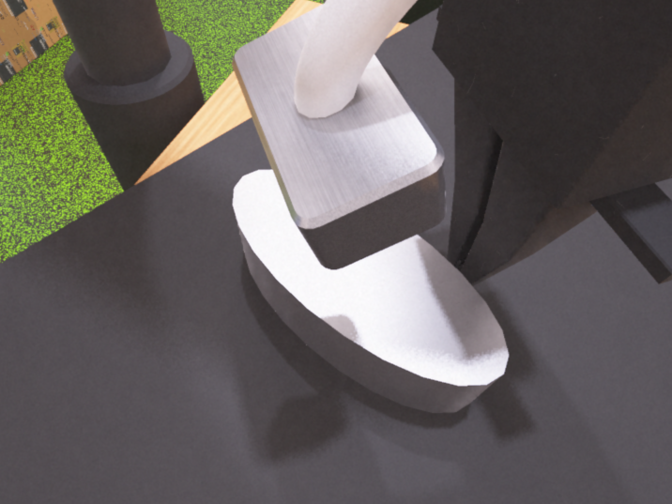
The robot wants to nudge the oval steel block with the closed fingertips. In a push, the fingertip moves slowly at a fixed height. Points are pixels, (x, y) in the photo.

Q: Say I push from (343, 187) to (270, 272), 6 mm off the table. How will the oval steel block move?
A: It slides, and turns counterclockwise by about 35° (seen from above).
